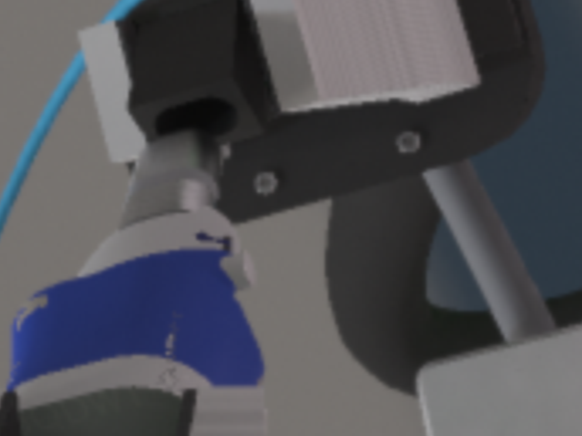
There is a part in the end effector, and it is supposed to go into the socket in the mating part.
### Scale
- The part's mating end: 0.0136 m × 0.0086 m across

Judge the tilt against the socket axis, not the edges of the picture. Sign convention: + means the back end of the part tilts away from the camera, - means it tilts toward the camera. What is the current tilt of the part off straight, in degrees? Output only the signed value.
-12
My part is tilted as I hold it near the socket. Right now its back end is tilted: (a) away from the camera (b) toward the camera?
b
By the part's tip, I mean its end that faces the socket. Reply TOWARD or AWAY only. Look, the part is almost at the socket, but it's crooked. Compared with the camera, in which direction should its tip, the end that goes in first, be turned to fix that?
TOWARD
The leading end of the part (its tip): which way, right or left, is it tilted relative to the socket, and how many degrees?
Right, 3°
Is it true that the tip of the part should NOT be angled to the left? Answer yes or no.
no
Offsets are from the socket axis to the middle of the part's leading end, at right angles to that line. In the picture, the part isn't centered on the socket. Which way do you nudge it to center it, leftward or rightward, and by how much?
Rightward, 1.7 mm
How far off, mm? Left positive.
1.7 mm
